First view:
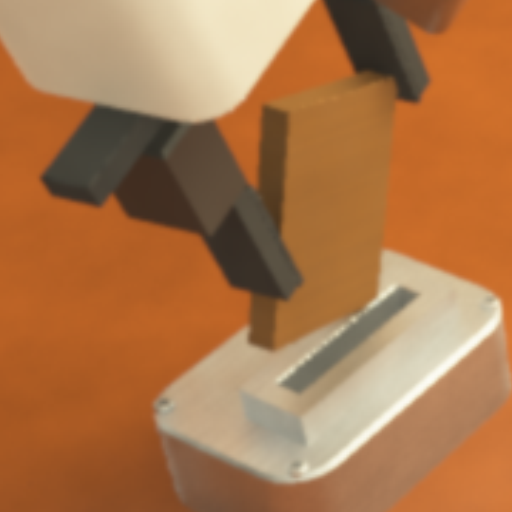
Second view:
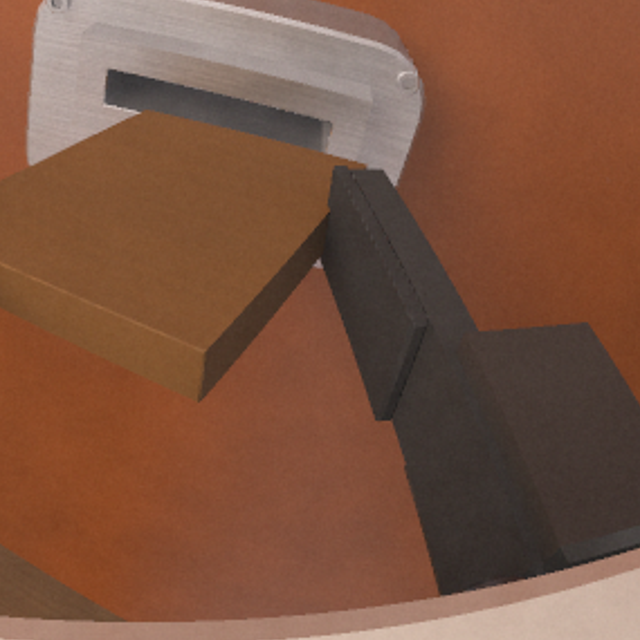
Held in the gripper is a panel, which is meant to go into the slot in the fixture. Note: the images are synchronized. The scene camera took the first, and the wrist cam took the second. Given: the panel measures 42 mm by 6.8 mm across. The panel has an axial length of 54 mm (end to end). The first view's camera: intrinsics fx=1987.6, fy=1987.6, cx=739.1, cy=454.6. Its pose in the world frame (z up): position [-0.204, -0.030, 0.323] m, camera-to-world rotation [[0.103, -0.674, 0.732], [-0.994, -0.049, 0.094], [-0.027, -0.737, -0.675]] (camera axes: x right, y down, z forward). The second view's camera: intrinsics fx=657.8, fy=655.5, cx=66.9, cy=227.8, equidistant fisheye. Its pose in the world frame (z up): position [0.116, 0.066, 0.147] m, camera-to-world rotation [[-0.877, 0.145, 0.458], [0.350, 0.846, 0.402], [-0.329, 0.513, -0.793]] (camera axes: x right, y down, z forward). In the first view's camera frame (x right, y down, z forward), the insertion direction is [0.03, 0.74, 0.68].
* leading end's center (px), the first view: (315, 321)
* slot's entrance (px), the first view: (349, 337)
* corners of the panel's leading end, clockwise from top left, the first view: (247, 344), (353, 292), (377, 300), (273, 353)
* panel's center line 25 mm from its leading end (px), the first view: (322, 217)
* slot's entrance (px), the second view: (216, 112)
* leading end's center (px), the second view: (249, 152)
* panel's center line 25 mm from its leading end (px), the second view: (174, 206)
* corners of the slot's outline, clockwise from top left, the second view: (108, 69), (333, 123), (322, 158), (103, 104)
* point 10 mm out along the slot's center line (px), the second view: (208, 133)
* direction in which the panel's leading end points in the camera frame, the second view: [0.63, -0.40, 0.67]
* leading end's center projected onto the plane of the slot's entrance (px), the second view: (253, 131)
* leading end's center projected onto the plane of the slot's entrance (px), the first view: (321, 352)

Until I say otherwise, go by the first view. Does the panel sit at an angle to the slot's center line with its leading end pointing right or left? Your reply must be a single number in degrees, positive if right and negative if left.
-14.9

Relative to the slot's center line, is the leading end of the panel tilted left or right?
left

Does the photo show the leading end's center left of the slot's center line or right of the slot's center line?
left

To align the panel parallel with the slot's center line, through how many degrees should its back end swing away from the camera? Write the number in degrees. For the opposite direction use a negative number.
-13.7

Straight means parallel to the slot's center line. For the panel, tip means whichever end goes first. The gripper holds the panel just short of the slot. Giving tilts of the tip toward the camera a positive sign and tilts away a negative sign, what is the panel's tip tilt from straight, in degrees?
+13.7°

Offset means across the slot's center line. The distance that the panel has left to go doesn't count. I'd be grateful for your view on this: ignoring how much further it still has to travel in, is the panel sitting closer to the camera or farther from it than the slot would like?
closer

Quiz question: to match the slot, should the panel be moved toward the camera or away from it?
Away from it

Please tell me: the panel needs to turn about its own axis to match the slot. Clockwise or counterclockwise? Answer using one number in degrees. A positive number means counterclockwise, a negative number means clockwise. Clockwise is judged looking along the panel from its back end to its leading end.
-8.9

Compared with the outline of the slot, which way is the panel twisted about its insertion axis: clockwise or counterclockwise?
It's twisted counterclockwise.
